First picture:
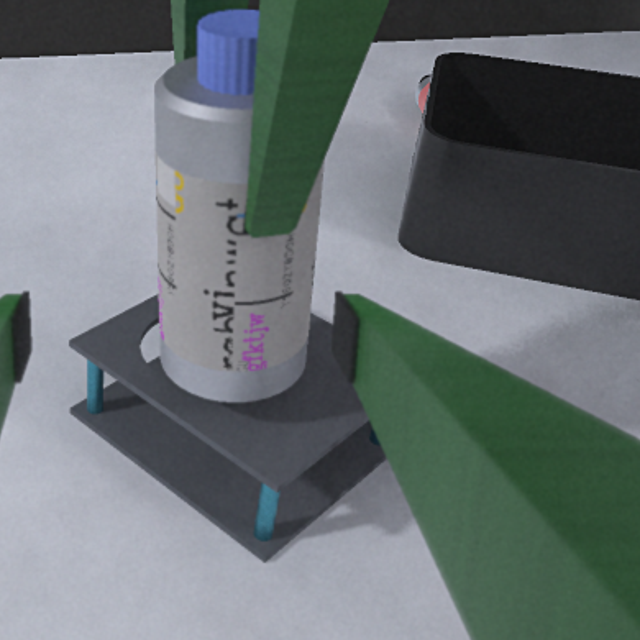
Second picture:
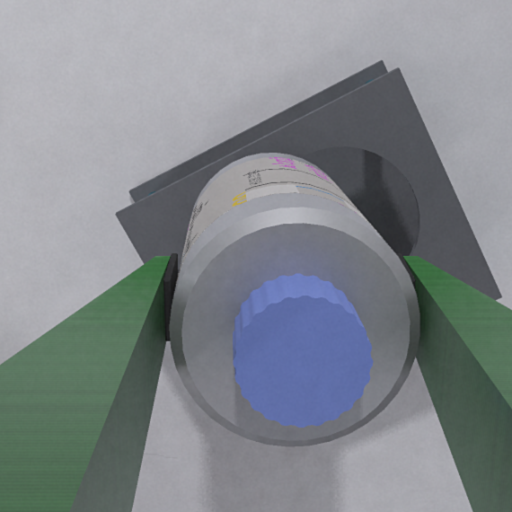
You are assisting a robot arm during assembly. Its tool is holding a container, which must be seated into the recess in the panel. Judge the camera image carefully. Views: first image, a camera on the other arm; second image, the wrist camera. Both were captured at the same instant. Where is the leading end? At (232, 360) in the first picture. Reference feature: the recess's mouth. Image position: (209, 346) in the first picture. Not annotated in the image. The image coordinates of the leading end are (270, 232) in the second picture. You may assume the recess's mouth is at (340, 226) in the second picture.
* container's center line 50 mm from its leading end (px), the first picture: (238, 194)
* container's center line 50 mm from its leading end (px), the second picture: (284, 286)
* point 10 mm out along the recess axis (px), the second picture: (344, 236)
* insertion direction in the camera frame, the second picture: [-0.01, -0.31, 0.95]
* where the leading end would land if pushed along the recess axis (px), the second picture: (269, 223)
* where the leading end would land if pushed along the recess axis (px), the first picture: (229, 385)
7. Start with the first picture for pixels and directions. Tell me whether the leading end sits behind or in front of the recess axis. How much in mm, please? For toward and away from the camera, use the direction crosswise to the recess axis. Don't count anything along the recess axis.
in front, 16 mm
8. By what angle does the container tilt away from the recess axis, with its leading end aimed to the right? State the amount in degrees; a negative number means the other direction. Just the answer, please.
3.8
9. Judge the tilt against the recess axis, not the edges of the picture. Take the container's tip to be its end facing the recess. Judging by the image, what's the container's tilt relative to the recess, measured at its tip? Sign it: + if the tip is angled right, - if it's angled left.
3.8°
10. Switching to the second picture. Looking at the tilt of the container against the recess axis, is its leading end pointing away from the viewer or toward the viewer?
away
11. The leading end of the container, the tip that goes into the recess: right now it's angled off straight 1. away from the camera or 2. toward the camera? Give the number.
1
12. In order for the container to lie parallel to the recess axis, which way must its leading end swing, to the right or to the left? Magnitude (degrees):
right, 2.2°
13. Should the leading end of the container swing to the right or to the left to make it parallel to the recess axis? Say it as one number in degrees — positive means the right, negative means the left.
2.2
